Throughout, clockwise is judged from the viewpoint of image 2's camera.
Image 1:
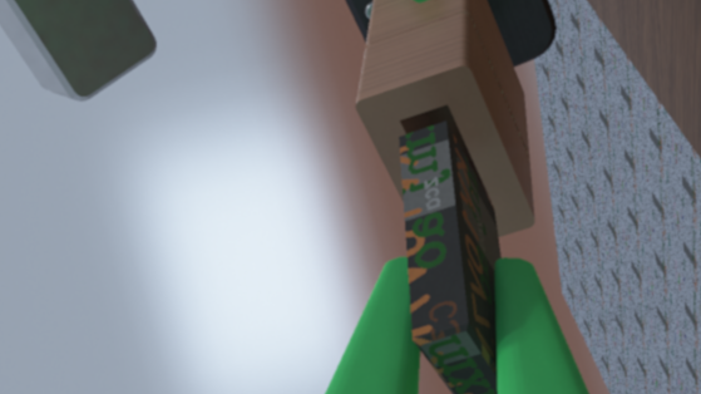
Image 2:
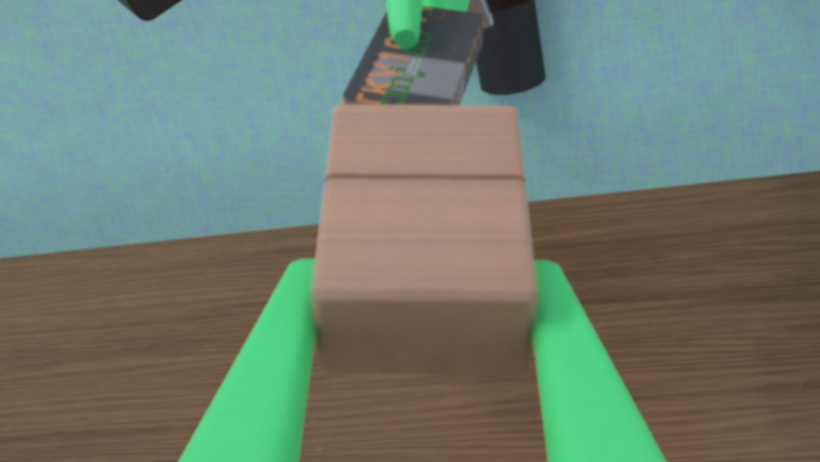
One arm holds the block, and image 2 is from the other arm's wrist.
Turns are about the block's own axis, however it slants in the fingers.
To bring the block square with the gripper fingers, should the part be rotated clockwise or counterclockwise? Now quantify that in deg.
21 deg counterclockwise
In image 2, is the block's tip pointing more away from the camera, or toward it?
toward
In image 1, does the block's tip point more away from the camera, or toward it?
away
